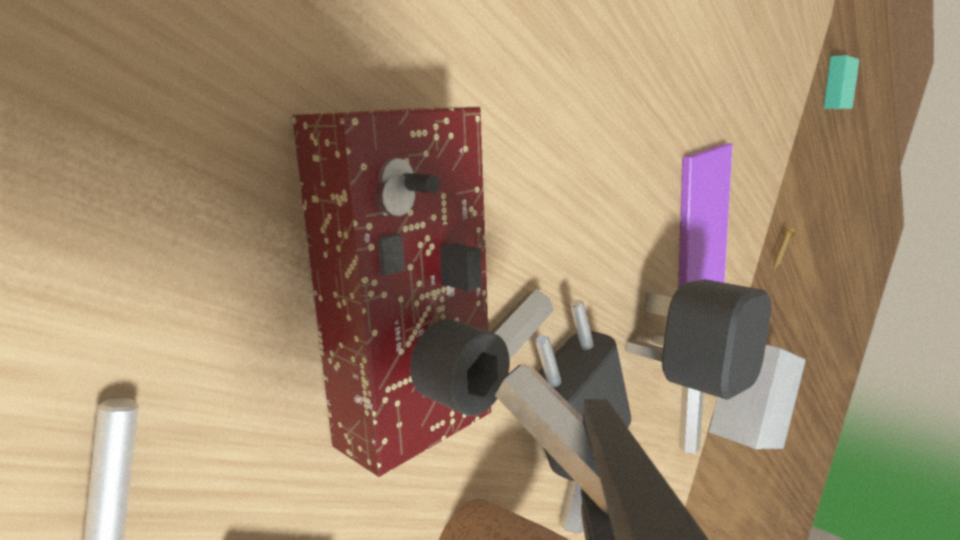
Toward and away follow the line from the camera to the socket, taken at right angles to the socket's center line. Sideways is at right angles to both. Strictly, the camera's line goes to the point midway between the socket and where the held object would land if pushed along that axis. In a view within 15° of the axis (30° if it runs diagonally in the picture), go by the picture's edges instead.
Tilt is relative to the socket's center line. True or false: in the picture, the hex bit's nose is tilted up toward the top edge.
True
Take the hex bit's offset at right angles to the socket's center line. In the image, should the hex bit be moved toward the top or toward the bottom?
Bottom
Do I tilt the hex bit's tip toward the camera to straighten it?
No.
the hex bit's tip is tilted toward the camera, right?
yes
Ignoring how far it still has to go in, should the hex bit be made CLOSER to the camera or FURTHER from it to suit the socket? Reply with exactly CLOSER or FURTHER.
CLOSER
